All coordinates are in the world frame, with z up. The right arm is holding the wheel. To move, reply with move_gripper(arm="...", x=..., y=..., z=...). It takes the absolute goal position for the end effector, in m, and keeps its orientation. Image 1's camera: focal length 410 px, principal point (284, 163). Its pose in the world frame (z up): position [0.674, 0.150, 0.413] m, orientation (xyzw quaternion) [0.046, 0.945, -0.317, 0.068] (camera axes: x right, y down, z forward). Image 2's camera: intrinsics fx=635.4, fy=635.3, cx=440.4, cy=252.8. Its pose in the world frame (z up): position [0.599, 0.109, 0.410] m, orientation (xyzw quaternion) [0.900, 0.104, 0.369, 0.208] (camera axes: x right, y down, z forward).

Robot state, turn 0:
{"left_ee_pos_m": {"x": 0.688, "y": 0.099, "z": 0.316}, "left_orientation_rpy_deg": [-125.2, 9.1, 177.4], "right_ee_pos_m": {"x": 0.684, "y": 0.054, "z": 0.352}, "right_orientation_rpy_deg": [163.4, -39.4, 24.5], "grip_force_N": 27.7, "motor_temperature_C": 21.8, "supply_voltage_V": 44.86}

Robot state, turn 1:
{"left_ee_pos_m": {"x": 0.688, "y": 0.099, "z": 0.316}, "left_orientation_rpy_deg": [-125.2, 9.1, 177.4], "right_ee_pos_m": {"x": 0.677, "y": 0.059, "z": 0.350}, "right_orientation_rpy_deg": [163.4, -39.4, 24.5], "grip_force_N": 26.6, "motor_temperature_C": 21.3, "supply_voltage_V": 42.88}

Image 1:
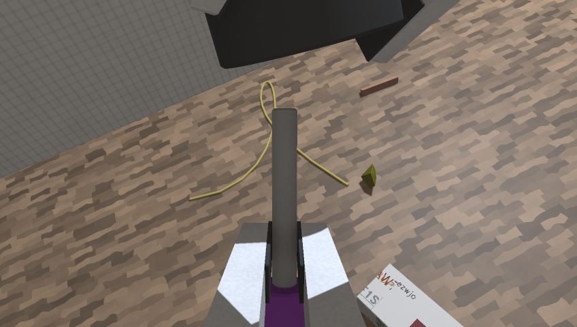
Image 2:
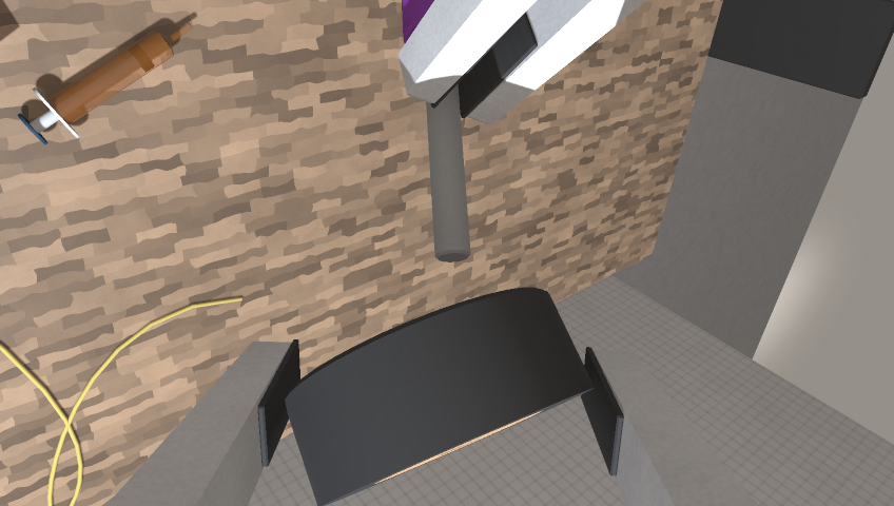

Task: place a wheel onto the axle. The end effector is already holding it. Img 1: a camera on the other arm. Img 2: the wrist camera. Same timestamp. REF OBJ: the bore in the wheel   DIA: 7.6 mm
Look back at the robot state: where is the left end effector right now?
{"x": 0.688, "y": 0.099, "z": 0.316}

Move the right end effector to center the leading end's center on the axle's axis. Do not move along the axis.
move_gripper(arm="right", x=0.683, y=0.060, z=0.353)

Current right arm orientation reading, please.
[163.4, -39.4, 24.5]
